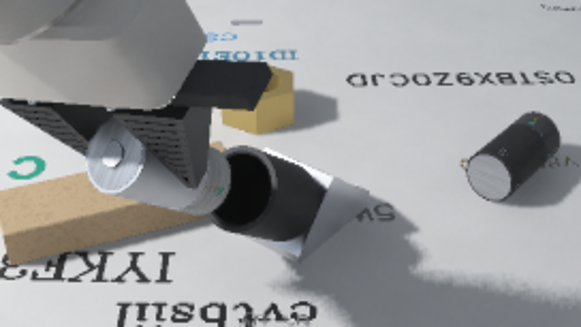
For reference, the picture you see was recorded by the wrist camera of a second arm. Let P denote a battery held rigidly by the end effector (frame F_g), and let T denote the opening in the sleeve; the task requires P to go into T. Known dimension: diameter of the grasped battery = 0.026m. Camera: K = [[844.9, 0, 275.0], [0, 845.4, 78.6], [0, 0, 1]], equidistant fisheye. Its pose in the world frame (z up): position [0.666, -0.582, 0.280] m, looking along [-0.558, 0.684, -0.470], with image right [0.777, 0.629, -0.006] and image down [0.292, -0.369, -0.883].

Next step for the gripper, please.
It's lined up and straight, so push it straight in.

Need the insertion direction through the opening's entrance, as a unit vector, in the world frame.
[0.00, 0.78, -0.62]

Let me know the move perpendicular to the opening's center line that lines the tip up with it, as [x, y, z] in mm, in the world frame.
[-0.2, 0.5, 0.6]

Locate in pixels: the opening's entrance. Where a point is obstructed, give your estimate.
(238, 188)

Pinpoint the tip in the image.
(201, 180)

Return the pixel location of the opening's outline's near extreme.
(268, 197)

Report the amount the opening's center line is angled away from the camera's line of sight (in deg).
34

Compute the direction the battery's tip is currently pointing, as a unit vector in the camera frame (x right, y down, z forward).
[0.50, 0.26, 0.83]

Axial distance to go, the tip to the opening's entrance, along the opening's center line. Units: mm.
24.8 mm

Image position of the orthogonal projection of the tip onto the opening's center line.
(202, 178)

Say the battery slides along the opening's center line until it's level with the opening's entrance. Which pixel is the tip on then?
(237, 190)

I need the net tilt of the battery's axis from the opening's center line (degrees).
0
